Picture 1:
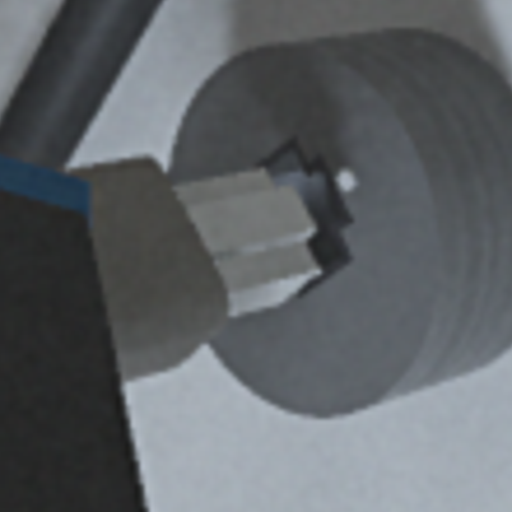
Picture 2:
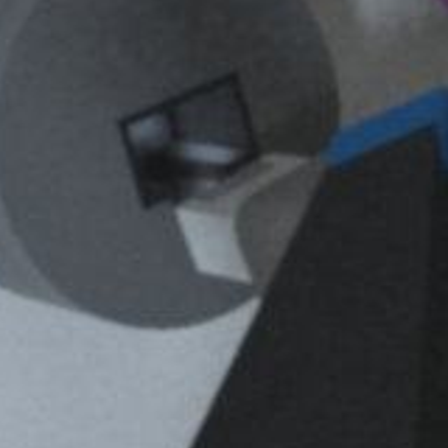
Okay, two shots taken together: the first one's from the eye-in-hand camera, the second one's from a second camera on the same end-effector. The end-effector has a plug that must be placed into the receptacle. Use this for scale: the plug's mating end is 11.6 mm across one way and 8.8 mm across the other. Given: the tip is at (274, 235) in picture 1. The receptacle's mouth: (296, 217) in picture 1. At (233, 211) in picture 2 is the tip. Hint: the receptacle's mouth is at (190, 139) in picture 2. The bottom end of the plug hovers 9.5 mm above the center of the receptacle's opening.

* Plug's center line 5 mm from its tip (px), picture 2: (263, 216)
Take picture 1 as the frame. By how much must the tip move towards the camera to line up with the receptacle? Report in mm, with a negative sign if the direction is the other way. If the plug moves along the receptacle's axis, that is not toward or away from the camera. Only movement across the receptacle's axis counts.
-6
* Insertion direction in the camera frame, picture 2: [-0.63, -0.07, 0.78]
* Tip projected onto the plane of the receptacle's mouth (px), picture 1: (340, 220)
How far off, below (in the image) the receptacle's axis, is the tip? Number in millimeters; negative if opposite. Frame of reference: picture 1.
1
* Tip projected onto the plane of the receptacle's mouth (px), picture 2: (181, 201)
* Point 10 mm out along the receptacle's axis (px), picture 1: (227, 233)
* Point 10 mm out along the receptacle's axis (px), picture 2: (246, 147)
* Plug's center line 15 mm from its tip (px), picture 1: (161, 261)
